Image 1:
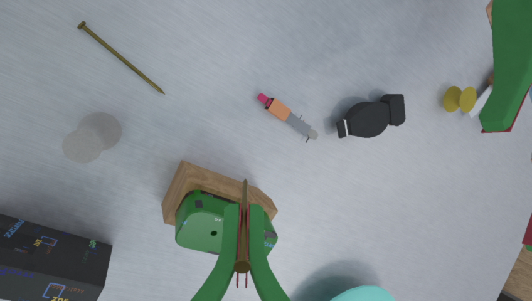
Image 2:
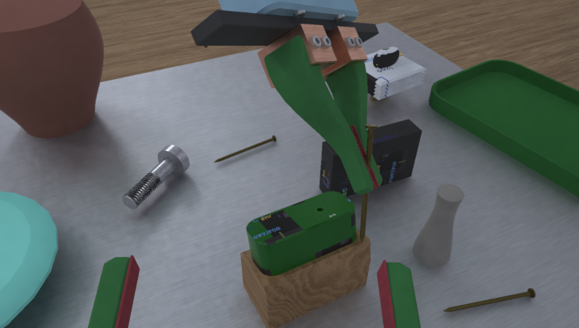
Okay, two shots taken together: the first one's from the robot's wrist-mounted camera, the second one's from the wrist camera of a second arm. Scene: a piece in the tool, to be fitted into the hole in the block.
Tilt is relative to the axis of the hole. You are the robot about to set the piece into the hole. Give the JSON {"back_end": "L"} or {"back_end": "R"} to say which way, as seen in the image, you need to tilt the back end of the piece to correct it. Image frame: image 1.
{"back_end": "R"}
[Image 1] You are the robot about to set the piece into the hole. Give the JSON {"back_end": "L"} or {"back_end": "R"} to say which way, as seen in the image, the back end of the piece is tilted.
{"back_end": "L"}
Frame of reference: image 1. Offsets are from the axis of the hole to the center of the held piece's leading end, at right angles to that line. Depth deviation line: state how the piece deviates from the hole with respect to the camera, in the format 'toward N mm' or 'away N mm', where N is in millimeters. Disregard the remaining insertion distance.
toward 27.4 mm
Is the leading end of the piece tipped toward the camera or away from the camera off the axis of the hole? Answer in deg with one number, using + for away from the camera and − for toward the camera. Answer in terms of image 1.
3
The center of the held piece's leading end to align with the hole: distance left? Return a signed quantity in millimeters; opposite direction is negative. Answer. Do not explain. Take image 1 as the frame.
23.1
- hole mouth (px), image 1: (213, 233)
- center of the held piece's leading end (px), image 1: (245, 178)
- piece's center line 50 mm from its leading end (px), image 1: (242, 255)
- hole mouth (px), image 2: (320, 209)
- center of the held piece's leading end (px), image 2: (361, 242)
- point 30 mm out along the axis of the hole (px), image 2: (315, 158)
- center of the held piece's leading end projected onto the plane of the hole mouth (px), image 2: (361, 243)
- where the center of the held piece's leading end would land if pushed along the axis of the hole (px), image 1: (245, 178)
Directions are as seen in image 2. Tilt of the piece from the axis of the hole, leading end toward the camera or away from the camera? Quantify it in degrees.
toward, 12°
